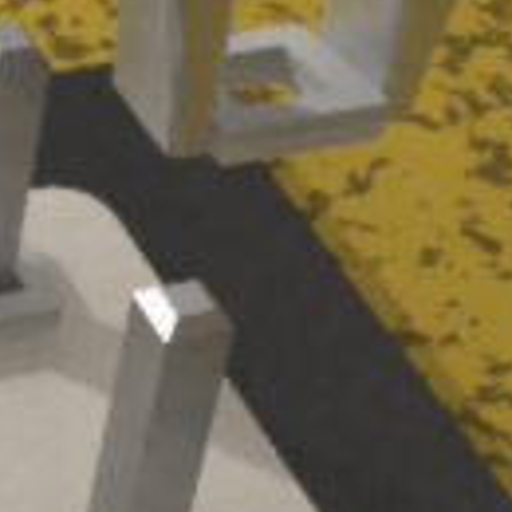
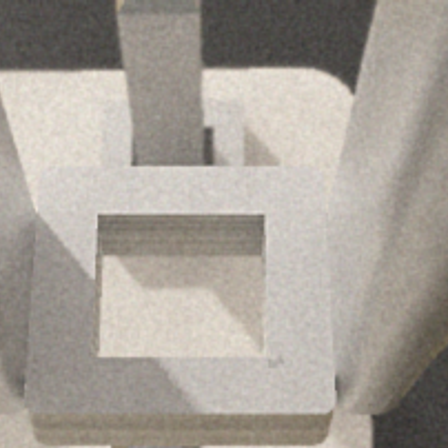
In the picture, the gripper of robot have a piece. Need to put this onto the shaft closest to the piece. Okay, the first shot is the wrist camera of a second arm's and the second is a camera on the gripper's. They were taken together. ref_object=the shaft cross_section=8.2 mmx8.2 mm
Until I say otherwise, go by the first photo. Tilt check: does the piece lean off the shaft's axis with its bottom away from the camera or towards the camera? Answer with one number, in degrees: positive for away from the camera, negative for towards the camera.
-10
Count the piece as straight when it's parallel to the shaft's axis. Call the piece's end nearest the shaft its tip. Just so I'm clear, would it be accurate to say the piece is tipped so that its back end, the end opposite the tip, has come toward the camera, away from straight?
No
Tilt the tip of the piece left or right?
Left
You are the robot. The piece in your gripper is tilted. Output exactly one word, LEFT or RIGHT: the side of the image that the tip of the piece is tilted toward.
RIGHT
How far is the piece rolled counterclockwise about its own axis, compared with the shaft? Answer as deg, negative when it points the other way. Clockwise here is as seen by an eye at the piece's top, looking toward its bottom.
0
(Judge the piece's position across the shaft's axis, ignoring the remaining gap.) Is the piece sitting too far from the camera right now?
Yes
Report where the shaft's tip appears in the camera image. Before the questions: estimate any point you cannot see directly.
(186, 298)
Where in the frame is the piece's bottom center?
(259, 112)
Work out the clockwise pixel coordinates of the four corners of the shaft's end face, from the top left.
(157, 288), (196, 280), (215, 308), (176, 316)
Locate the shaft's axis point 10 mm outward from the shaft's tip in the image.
(202, 226)
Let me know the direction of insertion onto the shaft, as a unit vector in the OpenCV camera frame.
[-0.11, 0.74, 0.67]
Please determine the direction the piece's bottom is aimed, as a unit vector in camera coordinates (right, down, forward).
[-0.05, 0.85, 0.52]
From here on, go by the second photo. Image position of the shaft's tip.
(154, 428)
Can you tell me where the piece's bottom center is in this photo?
(181, 322)
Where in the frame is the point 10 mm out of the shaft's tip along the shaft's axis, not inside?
(146, 390)
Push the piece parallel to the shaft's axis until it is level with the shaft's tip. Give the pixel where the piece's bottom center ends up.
(191, 433)
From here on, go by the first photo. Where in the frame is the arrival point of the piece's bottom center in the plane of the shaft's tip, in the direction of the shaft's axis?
(216, 296)
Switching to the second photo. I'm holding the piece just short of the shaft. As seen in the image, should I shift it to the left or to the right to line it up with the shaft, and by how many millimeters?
To the left, 3.2 mm
